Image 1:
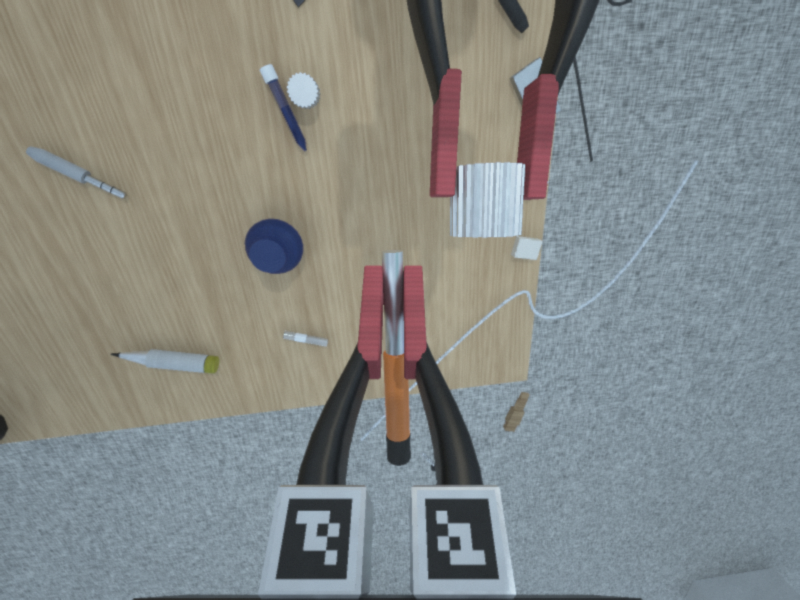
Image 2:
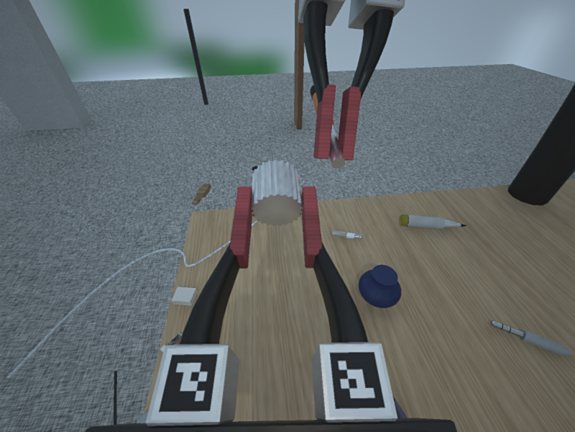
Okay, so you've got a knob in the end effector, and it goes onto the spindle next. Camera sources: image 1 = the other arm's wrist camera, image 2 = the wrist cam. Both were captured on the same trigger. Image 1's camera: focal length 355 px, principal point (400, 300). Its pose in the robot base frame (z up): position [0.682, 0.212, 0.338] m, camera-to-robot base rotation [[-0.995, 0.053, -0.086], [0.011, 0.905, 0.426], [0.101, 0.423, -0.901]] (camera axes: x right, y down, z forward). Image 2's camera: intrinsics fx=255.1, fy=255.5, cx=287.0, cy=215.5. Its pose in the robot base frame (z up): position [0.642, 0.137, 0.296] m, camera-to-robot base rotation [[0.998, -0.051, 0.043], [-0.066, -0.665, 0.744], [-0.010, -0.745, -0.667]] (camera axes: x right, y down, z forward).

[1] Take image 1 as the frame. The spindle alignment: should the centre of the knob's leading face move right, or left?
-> left

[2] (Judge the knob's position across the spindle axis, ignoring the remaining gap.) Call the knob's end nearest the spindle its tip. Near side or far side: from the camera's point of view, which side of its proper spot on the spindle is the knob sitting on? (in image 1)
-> Far side

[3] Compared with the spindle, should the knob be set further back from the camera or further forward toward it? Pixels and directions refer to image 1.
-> Further forward

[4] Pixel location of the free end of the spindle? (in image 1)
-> (392, 251)

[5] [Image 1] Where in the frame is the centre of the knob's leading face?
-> (484, 234)

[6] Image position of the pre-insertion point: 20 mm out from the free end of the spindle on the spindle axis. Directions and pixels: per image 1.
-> (389, 184)

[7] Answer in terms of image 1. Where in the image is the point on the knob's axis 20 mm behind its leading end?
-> (486, 170)

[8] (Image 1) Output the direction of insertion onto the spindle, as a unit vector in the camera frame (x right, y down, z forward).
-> [0.03, 0.96, 0.28]

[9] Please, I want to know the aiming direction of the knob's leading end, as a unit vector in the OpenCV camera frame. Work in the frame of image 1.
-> [0.03, 0.97, 0.24]

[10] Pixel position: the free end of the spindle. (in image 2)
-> (338, 163)

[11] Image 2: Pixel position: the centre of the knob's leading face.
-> (275, 177)

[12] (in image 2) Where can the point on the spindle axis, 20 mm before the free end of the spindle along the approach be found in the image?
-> (347, 192)

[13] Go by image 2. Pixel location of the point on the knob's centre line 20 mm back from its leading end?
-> (277, 209)

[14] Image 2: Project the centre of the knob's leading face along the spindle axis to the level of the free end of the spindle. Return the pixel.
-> (275, 172)

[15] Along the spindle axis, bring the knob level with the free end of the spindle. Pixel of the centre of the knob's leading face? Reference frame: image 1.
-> (484, 245)
